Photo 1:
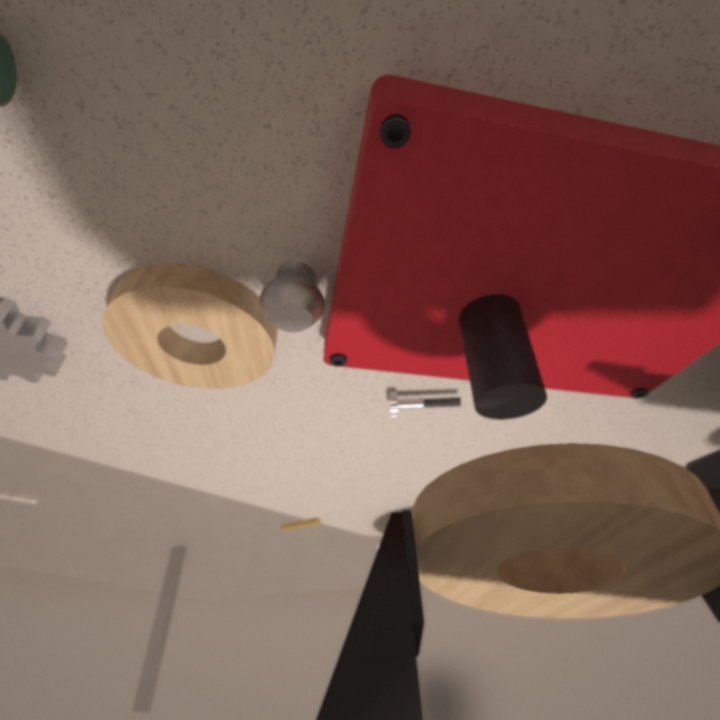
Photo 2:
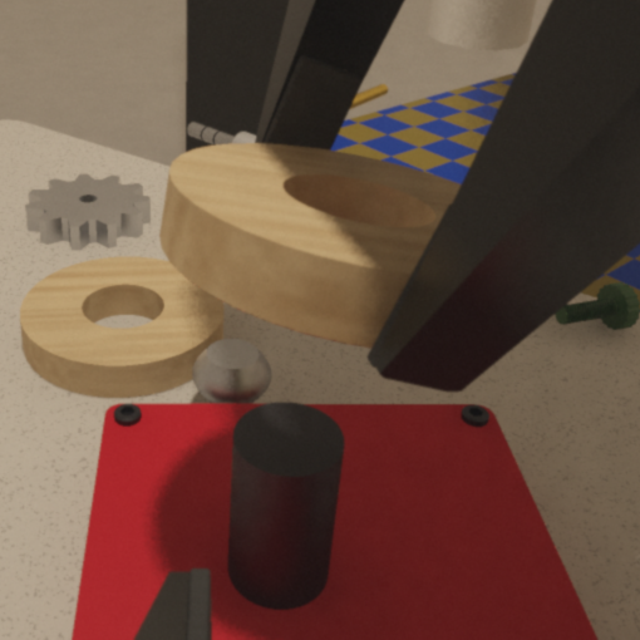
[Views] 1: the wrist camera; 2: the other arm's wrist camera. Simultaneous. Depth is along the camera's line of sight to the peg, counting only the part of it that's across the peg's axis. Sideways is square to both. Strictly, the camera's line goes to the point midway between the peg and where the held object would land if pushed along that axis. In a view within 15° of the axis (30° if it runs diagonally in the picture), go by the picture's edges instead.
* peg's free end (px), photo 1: (510, 403)
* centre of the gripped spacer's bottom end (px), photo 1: (547, 520)
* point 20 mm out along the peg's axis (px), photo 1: (526, 472)
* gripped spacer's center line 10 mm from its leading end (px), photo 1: (557, 568)
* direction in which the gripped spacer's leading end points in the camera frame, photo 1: [0.10, -0.70, 0.71]
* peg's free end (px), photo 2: (288, 437)
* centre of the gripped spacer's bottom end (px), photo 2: (343, 263)
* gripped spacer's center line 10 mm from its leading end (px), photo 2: (357, 204)
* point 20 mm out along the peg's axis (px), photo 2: (296, 343)
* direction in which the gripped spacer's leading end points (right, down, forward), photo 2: [-0.17, 0.92, 0.36]
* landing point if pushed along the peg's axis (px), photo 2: (325, 428)
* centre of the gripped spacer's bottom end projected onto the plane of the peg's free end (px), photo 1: (514, 389)
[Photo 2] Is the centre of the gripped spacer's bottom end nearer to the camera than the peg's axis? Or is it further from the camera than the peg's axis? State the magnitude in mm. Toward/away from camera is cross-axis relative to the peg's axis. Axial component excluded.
further, 3.4 mm
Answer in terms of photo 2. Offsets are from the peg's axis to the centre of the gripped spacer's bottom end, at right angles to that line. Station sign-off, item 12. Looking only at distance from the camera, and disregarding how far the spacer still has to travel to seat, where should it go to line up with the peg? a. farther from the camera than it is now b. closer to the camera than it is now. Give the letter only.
b
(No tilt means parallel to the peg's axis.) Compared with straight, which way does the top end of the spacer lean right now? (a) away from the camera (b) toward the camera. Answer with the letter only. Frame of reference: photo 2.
a
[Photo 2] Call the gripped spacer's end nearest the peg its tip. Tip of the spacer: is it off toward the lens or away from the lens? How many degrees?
Toward the lens, 9°
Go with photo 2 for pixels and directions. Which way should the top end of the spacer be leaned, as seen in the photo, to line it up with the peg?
Left
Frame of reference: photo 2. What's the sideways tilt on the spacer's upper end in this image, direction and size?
Right, 7°
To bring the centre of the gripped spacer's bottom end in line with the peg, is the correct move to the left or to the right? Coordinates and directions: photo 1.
left
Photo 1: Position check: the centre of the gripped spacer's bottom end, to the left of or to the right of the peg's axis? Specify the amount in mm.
right, 1.8 mm
